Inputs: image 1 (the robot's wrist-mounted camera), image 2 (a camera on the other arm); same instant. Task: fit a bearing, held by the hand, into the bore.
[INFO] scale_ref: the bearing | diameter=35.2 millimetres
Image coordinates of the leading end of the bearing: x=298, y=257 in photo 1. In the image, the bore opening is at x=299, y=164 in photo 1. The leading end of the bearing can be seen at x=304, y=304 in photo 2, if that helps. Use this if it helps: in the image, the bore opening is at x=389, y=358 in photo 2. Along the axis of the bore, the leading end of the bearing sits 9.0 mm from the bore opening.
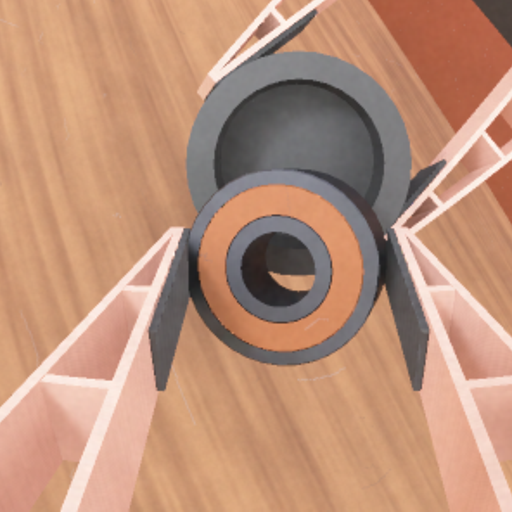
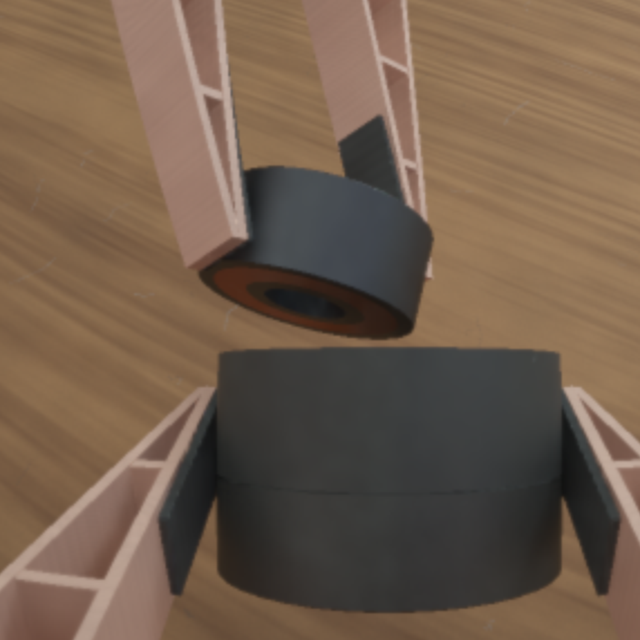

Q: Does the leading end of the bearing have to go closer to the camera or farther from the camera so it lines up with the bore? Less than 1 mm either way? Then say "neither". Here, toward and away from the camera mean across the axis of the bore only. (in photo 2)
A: closer
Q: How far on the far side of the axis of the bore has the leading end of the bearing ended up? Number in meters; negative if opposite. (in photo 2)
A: +0.0128
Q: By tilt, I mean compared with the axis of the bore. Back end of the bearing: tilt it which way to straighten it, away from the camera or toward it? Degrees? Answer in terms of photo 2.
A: Toward the camera, 8°
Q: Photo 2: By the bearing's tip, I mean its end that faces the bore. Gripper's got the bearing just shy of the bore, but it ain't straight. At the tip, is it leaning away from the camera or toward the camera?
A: Toward
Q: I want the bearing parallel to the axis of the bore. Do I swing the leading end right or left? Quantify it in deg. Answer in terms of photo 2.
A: 13° right
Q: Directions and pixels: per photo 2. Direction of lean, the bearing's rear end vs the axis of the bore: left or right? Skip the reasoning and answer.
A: right
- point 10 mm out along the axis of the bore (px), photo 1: x=300, y=167
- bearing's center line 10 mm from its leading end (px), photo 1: x=285, y=265
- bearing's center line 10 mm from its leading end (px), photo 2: x=320, y=246
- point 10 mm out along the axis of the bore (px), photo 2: x=389, y=287
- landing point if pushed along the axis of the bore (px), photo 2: x=304, y=361
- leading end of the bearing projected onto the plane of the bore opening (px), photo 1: x=297, y=249
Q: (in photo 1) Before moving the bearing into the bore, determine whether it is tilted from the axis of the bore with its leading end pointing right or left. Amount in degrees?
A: 15° right
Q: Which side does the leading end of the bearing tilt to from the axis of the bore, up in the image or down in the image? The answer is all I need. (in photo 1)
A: down
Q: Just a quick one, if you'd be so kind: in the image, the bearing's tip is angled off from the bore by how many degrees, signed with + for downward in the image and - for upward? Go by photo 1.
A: +4°
